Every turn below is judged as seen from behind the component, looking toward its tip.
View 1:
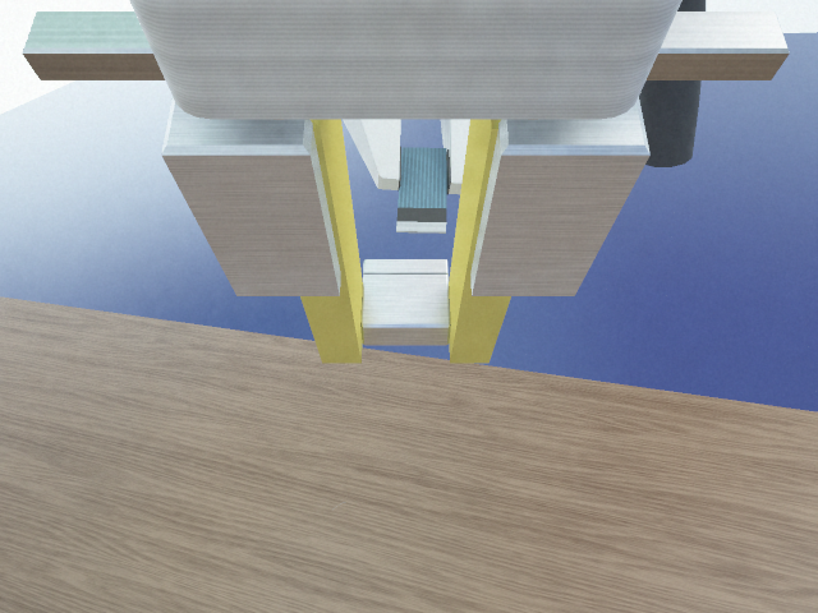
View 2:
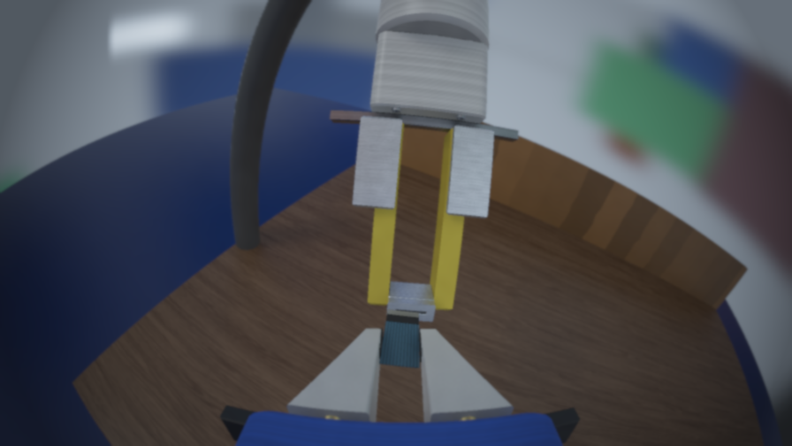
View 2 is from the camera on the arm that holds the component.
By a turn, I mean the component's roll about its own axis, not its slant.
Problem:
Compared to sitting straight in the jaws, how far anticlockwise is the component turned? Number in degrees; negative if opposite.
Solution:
-6
